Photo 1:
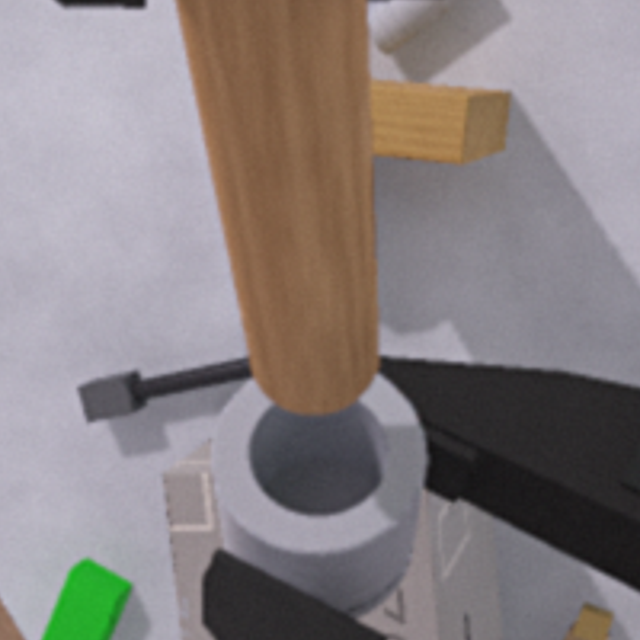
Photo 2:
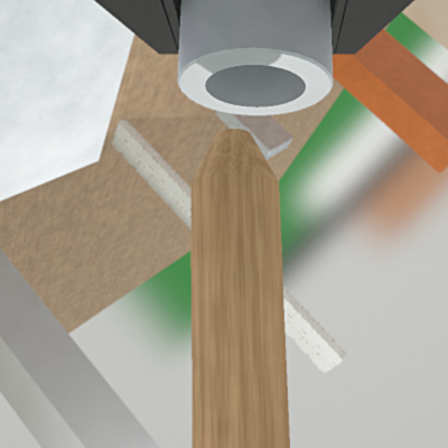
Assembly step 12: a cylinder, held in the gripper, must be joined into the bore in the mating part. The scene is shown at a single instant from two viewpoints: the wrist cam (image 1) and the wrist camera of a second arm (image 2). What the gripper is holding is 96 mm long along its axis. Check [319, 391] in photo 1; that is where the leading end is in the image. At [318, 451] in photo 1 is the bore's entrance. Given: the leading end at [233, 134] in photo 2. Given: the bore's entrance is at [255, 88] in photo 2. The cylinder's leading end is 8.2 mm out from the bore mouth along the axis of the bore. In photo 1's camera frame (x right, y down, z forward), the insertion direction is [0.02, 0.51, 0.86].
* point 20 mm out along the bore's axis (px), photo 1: [317, 377]
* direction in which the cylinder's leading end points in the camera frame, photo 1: [0.07, 0.50, 0.87]
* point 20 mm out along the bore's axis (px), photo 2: [254, 195]
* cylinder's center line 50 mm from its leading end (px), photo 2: [241, 430]
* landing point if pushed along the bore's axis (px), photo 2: [234, 92]
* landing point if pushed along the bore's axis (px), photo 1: [319, 421]
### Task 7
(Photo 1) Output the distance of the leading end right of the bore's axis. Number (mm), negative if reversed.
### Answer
0.2
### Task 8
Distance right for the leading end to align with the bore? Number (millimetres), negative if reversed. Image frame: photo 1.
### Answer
-0.2
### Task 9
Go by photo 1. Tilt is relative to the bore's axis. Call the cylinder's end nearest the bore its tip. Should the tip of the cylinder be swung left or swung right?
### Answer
It should be swung left.
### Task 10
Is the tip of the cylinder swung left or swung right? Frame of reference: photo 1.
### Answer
It's swung right.
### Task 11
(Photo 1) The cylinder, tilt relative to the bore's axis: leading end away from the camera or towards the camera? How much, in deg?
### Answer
away, 1 degree
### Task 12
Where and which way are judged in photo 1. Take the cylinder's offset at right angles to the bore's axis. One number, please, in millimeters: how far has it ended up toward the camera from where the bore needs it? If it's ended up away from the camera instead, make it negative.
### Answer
-4.4 mm
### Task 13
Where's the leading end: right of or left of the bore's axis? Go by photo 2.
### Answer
left
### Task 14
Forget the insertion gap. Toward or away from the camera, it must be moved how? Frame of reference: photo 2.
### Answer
Toward the camera
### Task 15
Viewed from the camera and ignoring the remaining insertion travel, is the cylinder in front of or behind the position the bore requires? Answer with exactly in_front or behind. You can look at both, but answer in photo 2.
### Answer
behind
